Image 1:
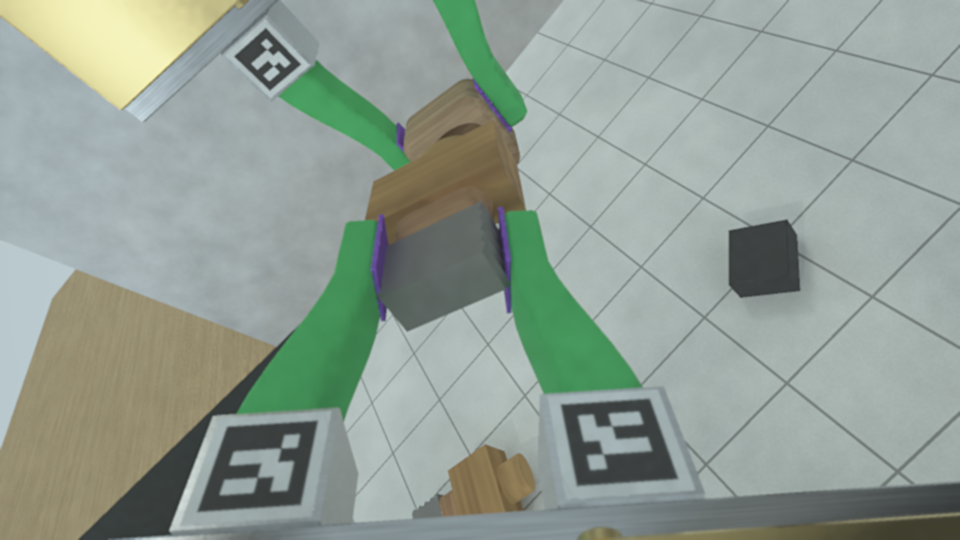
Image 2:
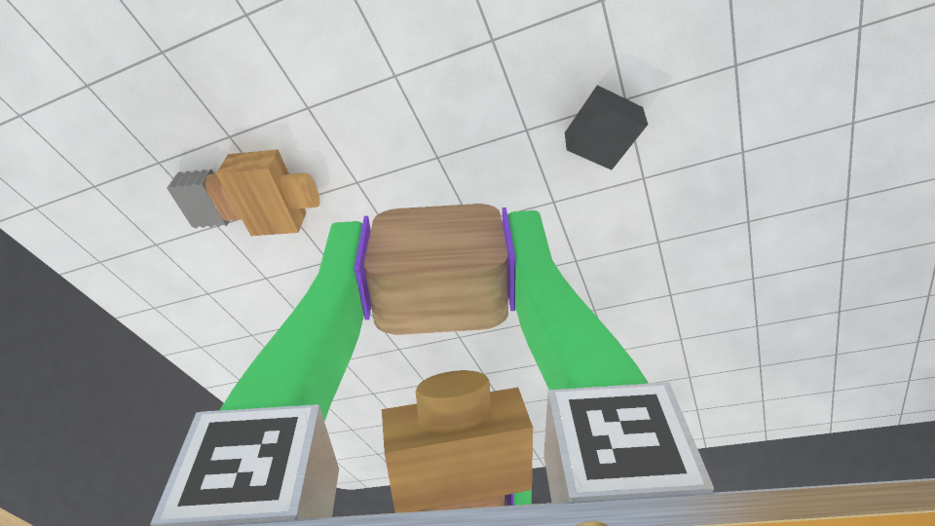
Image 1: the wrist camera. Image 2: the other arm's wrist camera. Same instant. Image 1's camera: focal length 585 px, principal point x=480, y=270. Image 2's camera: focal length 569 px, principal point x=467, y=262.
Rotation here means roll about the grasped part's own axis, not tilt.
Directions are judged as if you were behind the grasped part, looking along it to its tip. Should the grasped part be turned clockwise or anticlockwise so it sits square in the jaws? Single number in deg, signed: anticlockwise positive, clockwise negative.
-25

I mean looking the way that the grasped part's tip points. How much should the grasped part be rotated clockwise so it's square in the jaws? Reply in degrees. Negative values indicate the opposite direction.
25
